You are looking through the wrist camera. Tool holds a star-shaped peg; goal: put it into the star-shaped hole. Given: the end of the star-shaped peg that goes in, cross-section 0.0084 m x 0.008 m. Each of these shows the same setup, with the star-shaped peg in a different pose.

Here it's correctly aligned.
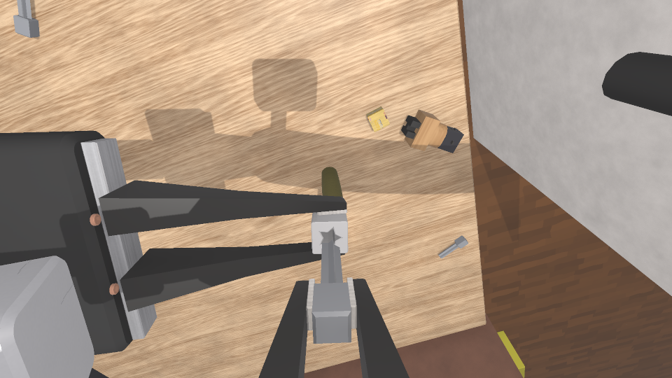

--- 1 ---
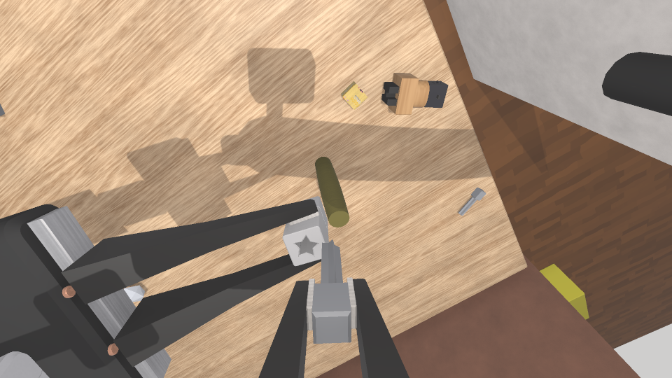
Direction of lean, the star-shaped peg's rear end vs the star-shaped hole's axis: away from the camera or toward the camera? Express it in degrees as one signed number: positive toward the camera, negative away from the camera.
3

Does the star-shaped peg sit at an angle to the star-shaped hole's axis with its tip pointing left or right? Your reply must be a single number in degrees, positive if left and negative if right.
-1

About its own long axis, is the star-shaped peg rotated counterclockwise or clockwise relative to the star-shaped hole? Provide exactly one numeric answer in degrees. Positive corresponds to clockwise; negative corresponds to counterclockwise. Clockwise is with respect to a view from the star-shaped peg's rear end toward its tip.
16

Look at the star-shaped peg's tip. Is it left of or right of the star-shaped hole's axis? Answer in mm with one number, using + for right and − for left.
10.8

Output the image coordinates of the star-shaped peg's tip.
[330, 247]

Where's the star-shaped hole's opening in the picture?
[306, 247]

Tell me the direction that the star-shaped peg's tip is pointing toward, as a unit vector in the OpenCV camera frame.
[-0.03, -0.28, 0.96]

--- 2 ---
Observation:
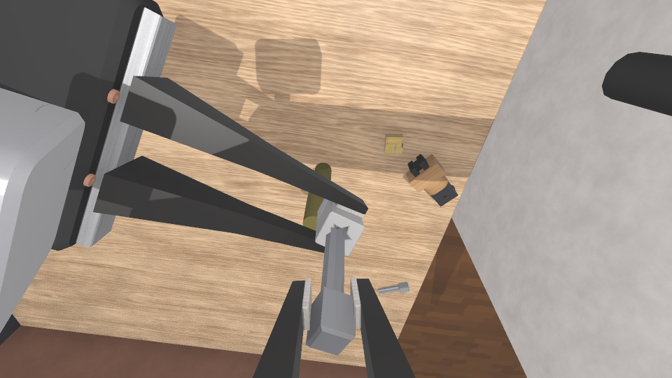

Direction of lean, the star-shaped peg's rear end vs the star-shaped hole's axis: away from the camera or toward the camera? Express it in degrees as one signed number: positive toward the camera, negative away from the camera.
-15

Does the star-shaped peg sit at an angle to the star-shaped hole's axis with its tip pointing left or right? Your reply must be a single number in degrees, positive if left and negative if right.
-5

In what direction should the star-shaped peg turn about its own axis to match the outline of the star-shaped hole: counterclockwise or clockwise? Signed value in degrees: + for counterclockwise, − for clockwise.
-1

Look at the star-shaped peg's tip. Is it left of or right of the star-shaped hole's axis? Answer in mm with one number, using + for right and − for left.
-1.7

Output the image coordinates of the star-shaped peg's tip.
[335, 233]

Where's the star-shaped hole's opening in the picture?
[339, 234]

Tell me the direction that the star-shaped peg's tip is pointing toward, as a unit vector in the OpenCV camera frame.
[0.03, -0.52, 0.85]

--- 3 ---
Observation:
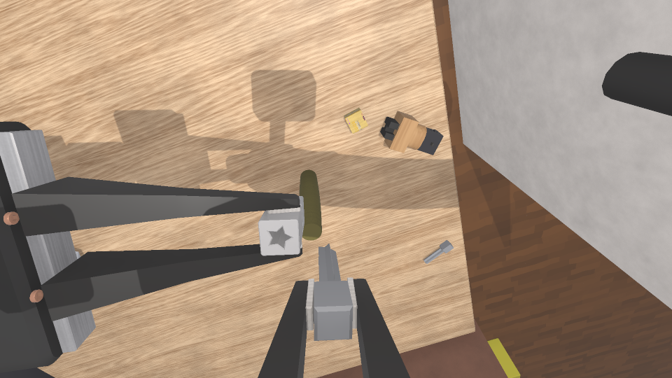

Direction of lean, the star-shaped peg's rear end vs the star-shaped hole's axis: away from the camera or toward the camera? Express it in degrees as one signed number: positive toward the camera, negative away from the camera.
3

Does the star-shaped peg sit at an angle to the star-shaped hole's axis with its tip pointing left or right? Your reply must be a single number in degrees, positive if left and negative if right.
1

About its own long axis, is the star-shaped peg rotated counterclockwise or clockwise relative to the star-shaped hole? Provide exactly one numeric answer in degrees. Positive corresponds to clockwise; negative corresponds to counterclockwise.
2

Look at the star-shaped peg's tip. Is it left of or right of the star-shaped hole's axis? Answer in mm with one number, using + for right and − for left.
21.7

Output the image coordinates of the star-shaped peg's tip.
[326, 251]

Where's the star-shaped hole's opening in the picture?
[279, 238]

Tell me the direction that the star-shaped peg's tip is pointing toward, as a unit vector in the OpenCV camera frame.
[-0.08, -0.21, 0.97]

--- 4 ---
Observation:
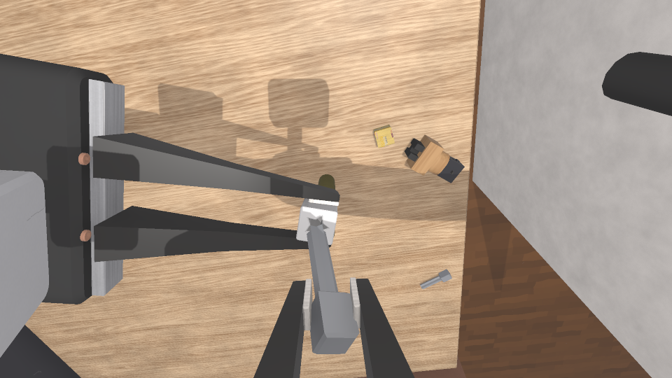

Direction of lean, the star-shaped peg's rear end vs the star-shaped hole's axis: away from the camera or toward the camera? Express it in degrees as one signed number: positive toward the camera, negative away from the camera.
-21

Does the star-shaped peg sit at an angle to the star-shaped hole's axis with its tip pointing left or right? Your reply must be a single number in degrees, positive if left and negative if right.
14

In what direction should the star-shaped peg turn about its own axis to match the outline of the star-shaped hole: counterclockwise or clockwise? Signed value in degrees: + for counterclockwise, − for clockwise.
9

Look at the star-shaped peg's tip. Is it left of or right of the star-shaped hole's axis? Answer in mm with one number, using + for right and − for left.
0.2

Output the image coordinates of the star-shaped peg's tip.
[316, 230]

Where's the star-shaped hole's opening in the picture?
[316, 226]

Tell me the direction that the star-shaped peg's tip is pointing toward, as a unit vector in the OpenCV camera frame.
[-0.18, -0.58, 0.80]
